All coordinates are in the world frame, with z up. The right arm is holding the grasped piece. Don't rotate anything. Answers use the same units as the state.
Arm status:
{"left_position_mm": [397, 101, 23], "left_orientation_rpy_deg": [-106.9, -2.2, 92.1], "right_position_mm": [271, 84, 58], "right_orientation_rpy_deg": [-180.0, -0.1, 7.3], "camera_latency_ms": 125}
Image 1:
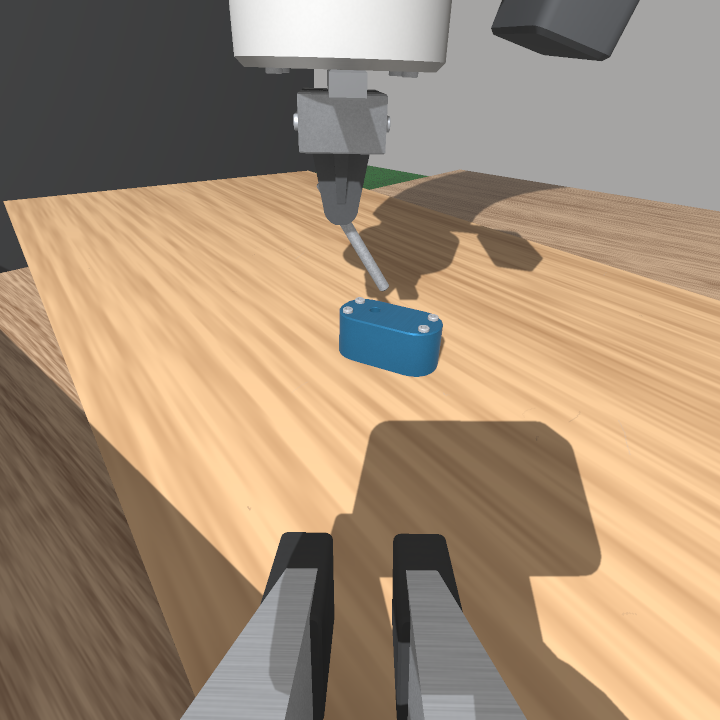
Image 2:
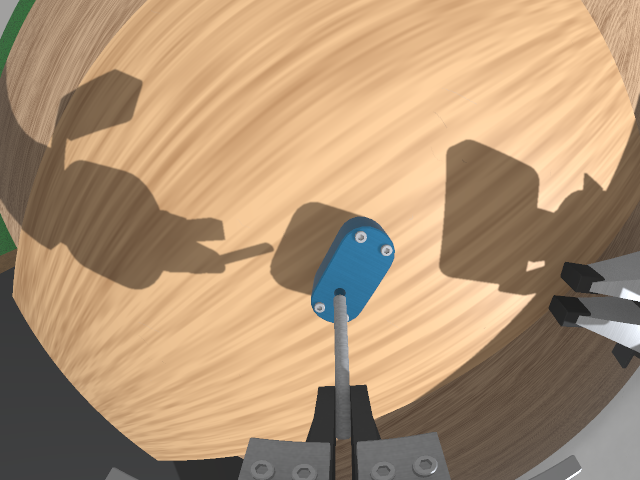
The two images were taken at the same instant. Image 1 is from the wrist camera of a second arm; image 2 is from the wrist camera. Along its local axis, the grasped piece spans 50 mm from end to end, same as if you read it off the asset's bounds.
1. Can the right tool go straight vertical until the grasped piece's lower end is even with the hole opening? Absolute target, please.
[271, 84, 48]
